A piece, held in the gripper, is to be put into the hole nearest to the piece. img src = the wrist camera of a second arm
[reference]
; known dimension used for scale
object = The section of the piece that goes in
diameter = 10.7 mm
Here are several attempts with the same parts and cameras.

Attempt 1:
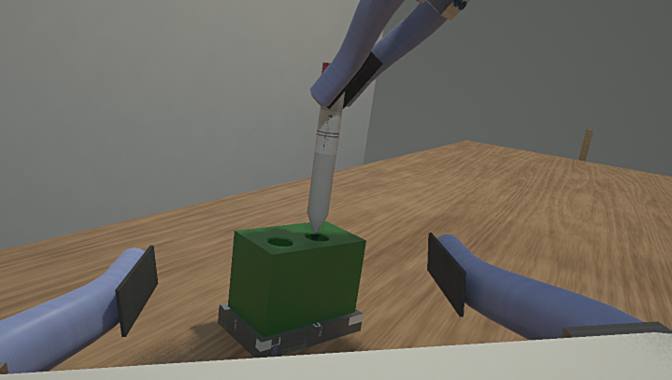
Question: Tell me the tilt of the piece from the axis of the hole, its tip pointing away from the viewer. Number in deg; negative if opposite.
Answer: 0
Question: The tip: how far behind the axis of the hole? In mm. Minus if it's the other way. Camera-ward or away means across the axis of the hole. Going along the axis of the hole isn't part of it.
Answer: +1
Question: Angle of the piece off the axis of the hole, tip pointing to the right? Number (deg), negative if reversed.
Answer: 0
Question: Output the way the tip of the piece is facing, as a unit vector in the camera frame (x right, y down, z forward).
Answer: [-0.13, 0.96, 0.25]

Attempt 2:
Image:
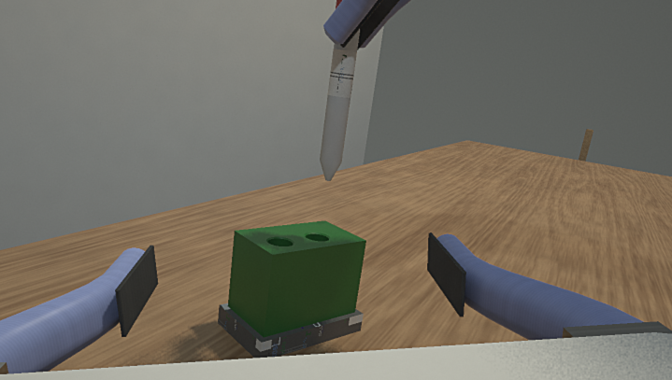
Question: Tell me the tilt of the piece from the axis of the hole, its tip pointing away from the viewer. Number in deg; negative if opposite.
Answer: +2
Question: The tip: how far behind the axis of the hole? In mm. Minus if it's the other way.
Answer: -2
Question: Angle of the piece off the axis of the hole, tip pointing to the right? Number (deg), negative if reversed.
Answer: 0
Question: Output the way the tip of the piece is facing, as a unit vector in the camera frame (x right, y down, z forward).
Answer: [-0.13, 0.95, 0.29]

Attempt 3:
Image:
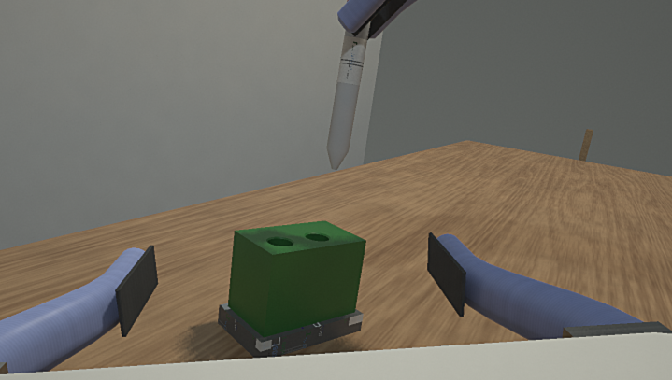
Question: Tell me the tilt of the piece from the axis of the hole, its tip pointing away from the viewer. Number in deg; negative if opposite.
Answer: -3
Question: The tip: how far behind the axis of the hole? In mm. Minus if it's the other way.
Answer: -2
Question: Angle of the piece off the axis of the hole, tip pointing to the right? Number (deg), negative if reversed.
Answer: -2
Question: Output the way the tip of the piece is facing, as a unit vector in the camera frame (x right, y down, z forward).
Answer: [-0.16, 0.97, 0.20]

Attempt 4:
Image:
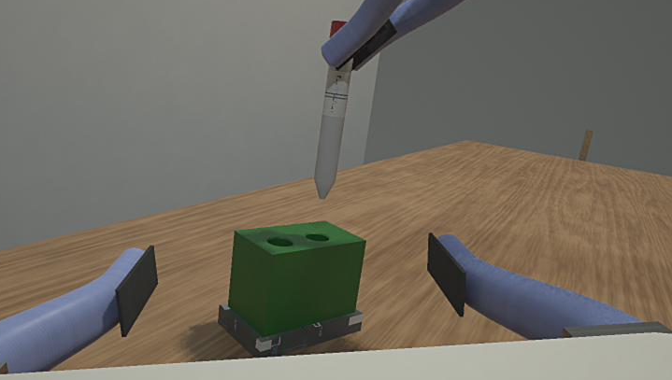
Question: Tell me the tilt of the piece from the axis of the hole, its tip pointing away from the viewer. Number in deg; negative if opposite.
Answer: -1
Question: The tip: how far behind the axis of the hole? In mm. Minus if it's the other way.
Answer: -2
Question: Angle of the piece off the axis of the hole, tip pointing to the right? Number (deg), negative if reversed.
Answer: 0
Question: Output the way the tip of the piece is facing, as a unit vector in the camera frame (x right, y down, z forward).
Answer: [-0.14, 0.96, 0.24]

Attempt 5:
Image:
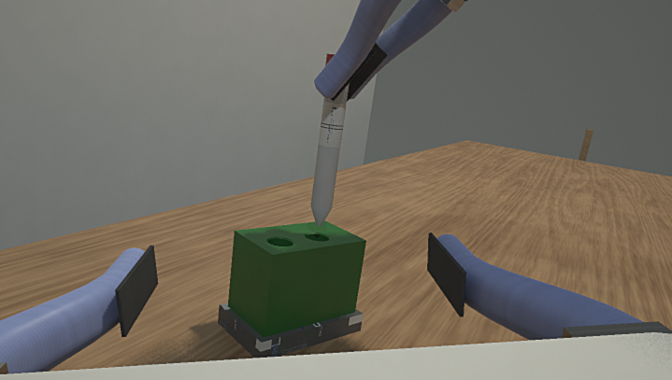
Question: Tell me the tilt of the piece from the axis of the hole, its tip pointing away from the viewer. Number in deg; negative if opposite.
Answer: 0
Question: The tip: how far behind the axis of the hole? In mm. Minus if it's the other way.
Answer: 0
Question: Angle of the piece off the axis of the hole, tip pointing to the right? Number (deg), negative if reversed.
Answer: 0
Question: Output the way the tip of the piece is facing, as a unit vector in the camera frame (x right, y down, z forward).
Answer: [-0.13, 0.96, 0.25]

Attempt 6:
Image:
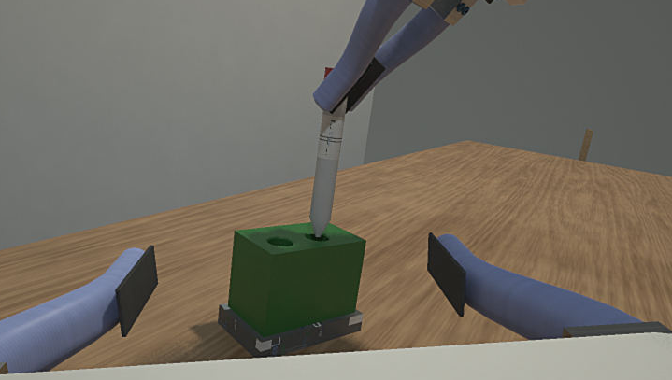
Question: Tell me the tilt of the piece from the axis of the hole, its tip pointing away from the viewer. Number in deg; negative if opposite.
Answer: 0
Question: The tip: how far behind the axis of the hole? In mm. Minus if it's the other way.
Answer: 0
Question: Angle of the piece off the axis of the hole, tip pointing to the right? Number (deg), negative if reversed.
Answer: 0
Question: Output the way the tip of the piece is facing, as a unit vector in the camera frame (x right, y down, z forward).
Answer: [-0.13, 0.96, 0.25]

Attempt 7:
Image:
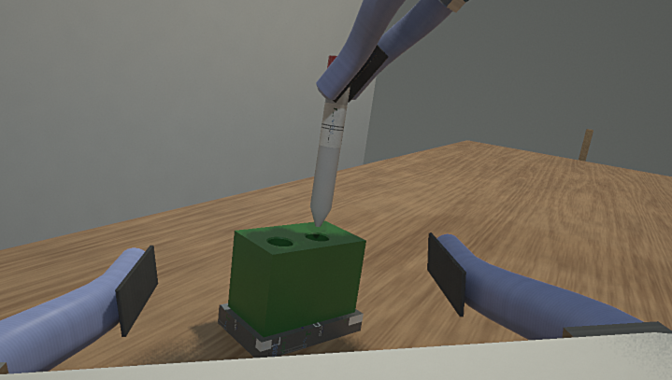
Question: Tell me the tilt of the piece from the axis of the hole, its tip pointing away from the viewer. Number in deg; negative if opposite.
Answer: -2
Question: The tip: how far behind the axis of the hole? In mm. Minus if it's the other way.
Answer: 0
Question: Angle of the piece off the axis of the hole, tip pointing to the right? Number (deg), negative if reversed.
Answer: -1
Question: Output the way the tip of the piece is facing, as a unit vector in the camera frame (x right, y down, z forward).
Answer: [-0.15, 0.96, 0.22]

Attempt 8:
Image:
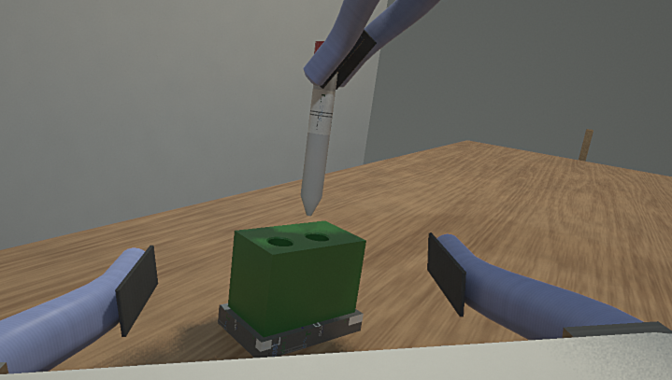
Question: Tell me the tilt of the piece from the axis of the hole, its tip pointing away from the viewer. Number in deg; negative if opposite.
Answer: -3
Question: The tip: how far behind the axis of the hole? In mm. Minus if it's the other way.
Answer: -2
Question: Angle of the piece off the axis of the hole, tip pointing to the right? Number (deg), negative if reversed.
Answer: 0
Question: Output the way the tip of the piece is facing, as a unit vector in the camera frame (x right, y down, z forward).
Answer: [-0.13, 0.97, 0.20]
